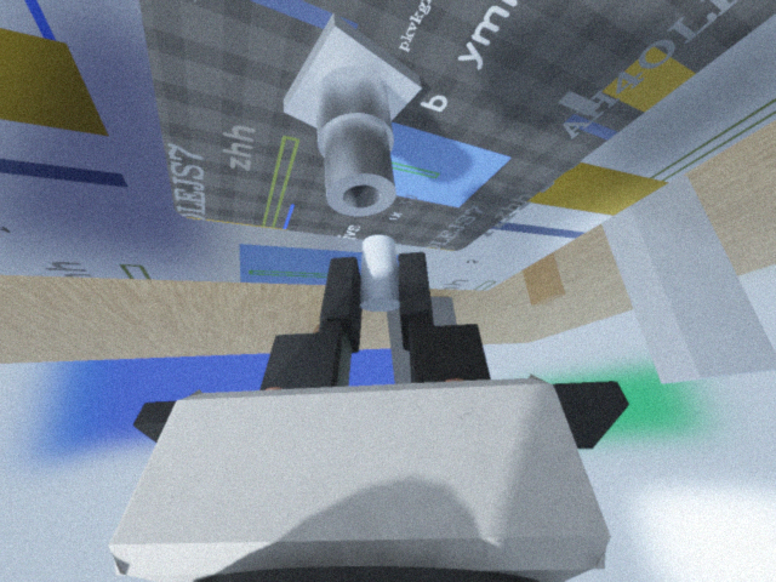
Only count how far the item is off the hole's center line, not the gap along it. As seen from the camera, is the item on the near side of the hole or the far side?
far
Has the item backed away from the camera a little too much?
Yes
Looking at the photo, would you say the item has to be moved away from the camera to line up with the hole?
No
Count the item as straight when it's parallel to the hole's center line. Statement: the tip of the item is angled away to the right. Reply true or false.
true
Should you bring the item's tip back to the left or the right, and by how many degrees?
The left, 4°
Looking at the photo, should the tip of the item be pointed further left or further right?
It should be pointed further left.
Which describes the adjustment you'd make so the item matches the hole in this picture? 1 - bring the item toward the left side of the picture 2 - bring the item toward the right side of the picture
1
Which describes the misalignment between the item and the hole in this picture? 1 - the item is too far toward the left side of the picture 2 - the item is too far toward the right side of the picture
2
